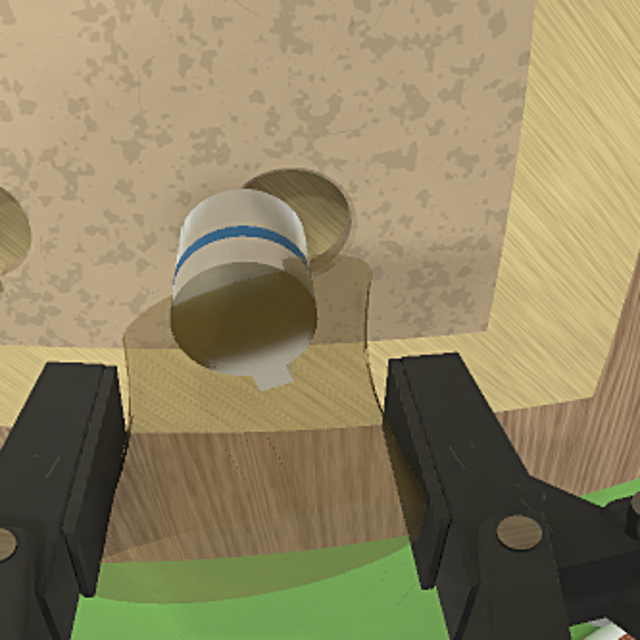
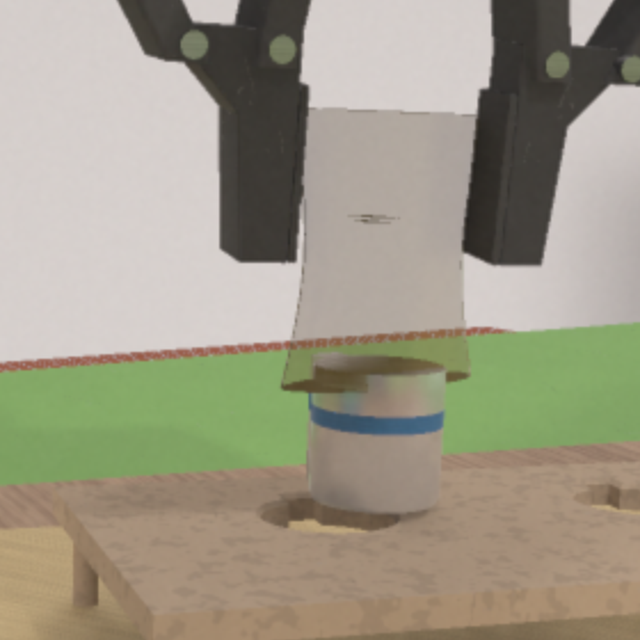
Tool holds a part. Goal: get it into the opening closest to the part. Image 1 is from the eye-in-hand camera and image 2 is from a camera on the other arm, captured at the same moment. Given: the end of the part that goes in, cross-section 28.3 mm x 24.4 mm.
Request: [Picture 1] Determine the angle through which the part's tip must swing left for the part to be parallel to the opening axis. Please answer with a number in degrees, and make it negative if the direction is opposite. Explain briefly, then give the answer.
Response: Tip at (242, 241)
50 mm back along its center line: (245, 434)
If it were straight, that would be at (247, 434)
The difference has a component of 2.1 px left
At about 7.34 px/mm, that's 2.1 / 7.34 = 0.3 mm
Its tail end leans asin(0.3 / 50) = 0° that way
Answer: 0
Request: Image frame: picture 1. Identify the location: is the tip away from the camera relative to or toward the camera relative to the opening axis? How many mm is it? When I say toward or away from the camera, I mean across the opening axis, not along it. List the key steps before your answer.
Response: Picture 1: tip at (242, 241), opening at (289, 228)
Picture 2: tip at (373, 498), opening at (327, 514)
Let g be the gap along the axis, d the offset away from picture 1's camera, and s the offset to the right in picture 1
s ≈ -9.5 mm
In picture 1 it looks 1.2 mm out along the axis: 0.53 g + 0.85 d + 0.05 s = 1.2
In picture 2 it looks 3.4 mm out along the axis: 0.97 g + 0.22 d - 0.1 s = 3.4
Solving: g = 2.4 mm, d = 0.5 mm
Answer: Away, 0.5 mm
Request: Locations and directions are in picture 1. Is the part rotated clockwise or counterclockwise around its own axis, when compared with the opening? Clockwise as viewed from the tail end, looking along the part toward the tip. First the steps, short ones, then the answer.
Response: Across its tip, its midline runs from (188, 259) to (297, 222)
Matched to the opening, that would run from (183, 242) to (301, 239)
So it's rolled about 20° counterclockwise
Answer: Counterclockwise
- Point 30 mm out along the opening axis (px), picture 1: (303, 324)
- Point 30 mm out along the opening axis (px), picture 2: (333, 353)
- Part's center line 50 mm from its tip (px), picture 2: (386, 229)
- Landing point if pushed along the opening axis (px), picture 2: (373, 510)
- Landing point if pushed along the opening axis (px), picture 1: (242, 234)
